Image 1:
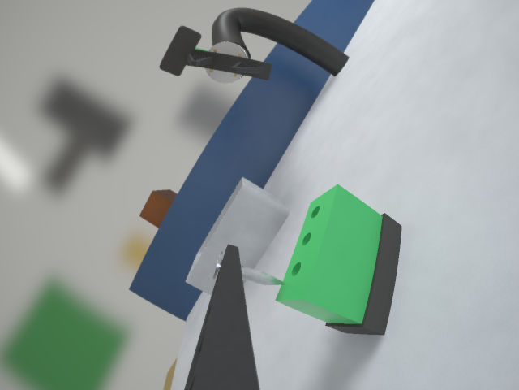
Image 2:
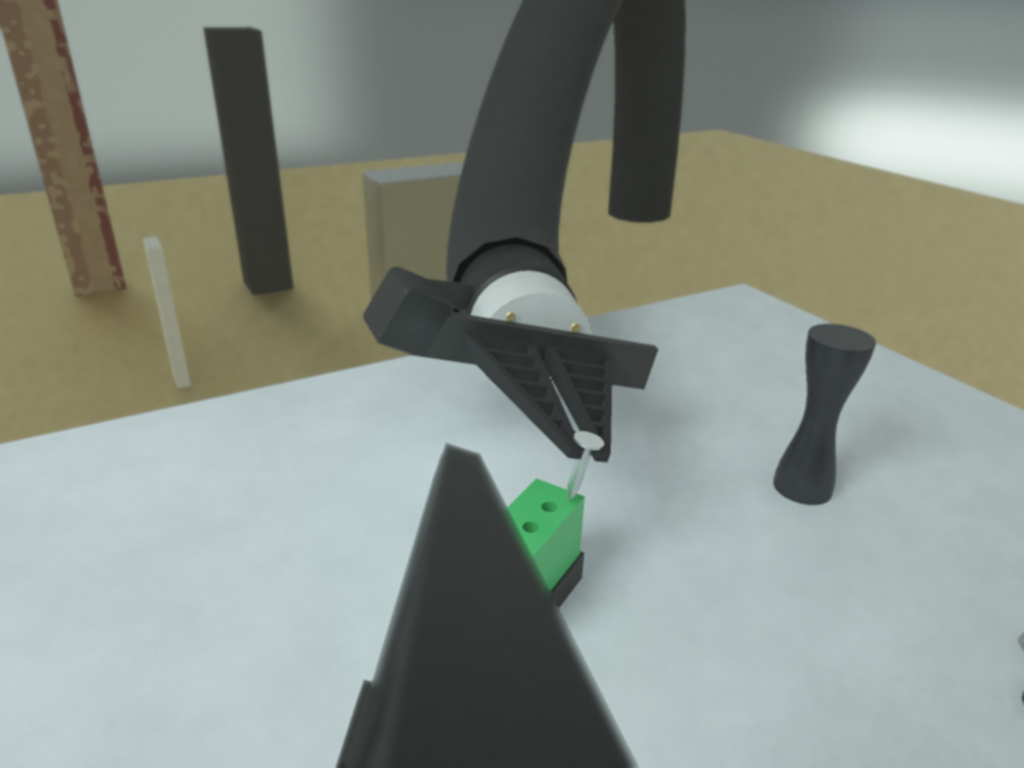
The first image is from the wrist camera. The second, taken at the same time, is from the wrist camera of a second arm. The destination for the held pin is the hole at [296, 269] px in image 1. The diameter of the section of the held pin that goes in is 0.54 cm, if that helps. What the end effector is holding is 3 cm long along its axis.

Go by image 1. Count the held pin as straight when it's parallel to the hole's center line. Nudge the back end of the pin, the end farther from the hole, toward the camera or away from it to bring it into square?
Toward the camera

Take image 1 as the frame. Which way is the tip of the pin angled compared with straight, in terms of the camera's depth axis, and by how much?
Toward the camera, 5.3°

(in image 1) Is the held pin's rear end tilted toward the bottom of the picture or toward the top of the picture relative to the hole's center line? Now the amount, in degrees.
Down, 11.9°

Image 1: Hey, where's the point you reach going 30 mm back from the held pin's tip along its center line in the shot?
x=216, y=264

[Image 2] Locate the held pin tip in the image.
x=568, y=502

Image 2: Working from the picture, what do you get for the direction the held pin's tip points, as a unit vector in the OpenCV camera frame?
[-0.24, 0.88, 0.41]

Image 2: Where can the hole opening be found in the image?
x=549, y=506

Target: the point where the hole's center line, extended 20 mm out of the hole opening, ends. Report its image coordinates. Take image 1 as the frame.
x=255, y=247

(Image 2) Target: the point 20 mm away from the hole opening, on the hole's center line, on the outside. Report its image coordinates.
x=551, y=466

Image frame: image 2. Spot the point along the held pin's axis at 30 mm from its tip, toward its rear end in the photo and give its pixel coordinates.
x=588, y=439

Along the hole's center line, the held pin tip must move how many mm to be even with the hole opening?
0.2 mm

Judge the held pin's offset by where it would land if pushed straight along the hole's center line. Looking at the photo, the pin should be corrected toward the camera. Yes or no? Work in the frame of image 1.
Yes

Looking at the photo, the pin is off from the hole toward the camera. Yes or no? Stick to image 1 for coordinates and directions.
No

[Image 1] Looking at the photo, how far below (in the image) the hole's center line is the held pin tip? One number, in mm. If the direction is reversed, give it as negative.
7.7

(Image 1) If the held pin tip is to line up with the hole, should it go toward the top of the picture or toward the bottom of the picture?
Up

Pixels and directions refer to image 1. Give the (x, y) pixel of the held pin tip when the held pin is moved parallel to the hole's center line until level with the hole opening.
x=285, y=284

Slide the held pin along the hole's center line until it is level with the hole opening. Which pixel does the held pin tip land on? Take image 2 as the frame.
x=568, y=502

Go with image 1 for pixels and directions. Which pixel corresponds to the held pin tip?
x=284, y=283

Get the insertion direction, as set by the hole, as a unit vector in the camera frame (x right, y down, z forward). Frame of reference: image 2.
[-0.02, 0.88, 0.48]

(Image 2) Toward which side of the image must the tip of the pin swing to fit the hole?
Right
